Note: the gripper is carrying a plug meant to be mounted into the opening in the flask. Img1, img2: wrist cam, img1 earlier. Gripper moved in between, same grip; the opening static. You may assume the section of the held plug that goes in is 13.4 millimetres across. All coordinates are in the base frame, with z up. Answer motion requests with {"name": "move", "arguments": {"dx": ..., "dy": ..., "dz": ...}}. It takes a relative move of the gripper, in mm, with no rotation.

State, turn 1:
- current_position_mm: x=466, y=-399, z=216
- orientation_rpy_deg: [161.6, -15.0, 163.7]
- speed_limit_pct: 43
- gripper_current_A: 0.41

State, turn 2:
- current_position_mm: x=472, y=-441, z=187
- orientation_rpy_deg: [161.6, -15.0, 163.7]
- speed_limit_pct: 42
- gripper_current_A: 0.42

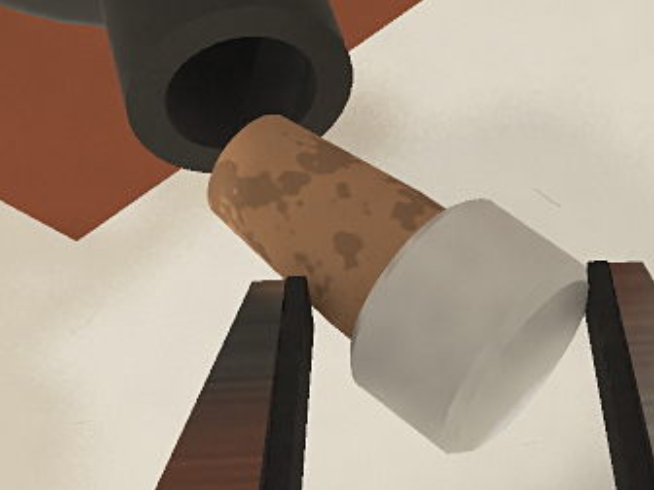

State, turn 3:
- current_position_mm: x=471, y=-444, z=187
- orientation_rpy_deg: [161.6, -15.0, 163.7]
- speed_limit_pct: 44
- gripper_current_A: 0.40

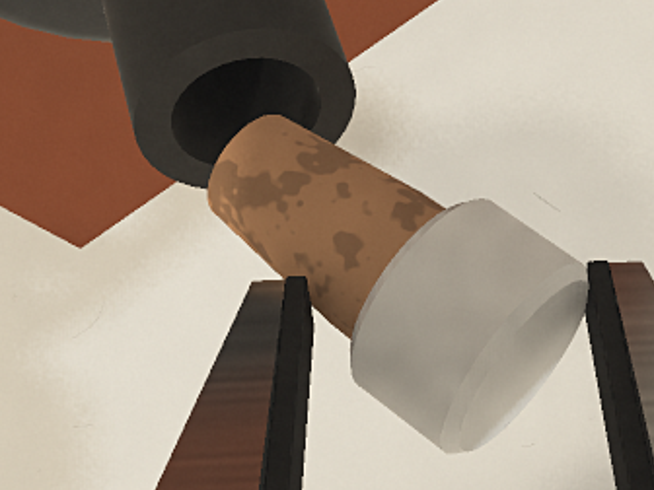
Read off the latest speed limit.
44%
